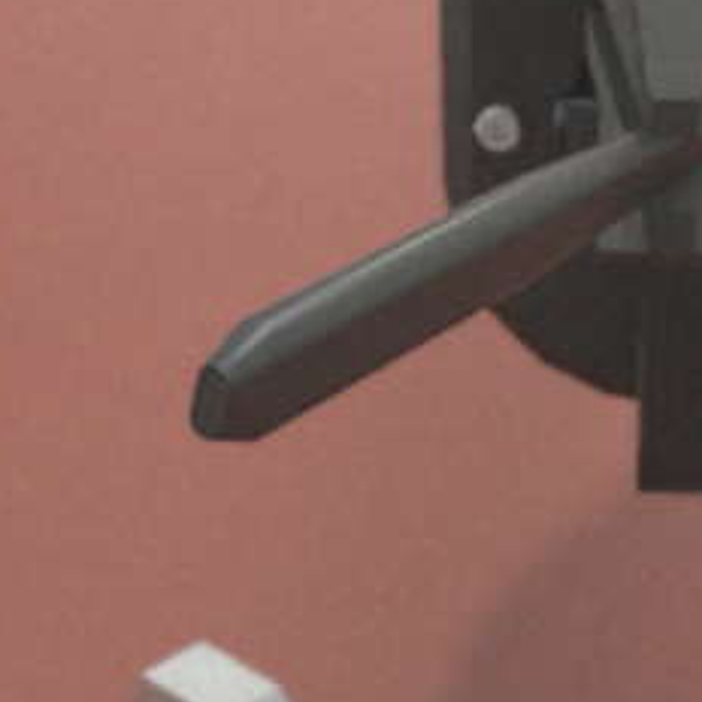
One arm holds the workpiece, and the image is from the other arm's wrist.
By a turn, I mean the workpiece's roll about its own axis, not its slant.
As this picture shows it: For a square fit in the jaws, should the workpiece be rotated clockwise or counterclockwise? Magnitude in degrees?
20 degrees counterclockwise

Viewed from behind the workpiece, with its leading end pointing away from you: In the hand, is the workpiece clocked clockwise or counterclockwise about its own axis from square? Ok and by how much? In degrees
20 degrees counterclockwise

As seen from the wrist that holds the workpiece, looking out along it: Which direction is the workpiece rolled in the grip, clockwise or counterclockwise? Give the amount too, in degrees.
20 degrees counterclockwise
